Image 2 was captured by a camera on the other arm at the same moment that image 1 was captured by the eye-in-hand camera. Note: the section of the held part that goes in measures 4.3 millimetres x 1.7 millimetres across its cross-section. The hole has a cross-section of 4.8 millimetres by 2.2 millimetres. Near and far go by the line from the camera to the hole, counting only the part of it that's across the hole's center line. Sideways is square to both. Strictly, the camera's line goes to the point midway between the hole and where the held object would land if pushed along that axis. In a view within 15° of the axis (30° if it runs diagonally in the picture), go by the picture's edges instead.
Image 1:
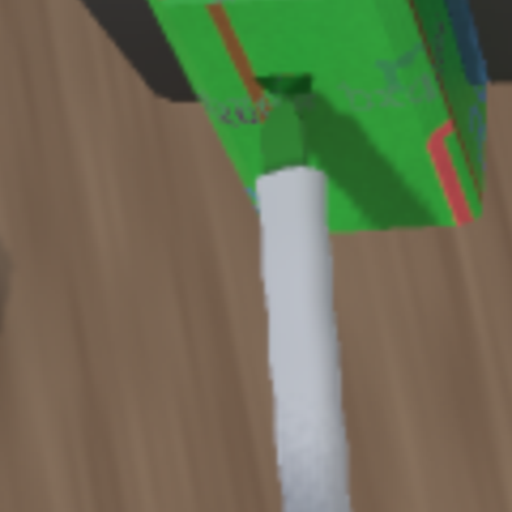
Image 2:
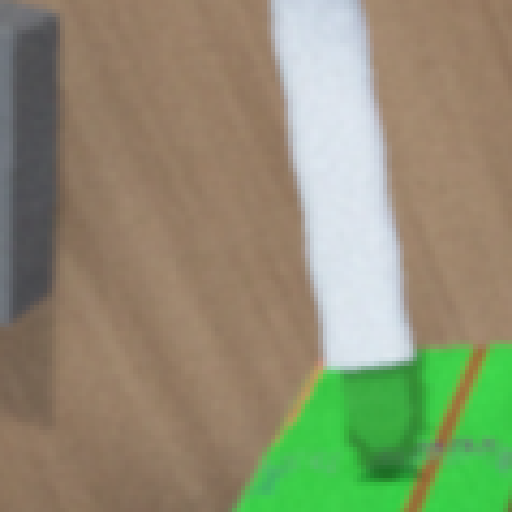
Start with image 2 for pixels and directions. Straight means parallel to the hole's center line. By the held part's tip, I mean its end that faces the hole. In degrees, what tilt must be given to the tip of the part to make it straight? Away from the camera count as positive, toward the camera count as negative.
+21°
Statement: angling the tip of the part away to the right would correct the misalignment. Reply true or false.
true
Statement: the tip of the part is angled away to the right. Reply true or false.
false
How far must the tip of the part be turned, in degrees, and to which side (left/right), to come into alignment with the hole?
7 degrees, right
